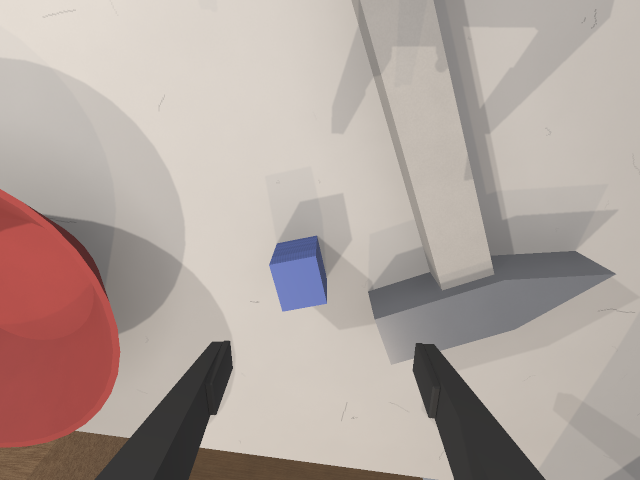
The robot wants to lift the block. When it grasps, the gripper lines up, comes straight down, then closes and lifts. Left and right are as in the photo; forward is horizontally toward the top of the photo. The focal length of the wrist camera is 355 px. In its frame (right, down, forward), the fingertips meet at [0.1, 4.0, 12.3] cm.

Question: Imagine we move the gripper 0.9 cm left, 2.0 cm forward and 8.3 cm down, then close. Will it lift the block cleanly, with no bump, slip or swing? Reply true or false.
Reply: false

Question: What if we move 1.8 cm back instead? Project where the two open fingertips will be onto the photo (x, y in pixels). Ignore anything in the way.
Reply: [236, 395] and [409, 397]

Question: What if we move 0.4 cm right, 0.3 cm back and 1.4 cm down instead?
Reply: [251, 337] and [413, 339]

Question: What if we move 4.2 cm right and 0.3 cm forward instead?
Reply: [354, 347] and [539, 350]

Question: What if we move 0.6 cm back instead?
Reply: [233, 368] and [412, 370]

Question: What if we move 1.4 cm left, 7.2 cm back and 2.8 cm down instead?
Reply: [230, 437] and [358, 439]

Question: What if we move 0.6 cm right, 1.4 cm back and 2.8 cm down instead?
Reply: [265, 338] and [410, 340]

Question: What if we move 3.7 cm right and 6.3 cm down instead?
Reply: [334, 275] and [457, 276]

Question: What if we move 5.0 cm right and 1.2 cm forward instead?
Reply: [377, 325] and [567, 327]
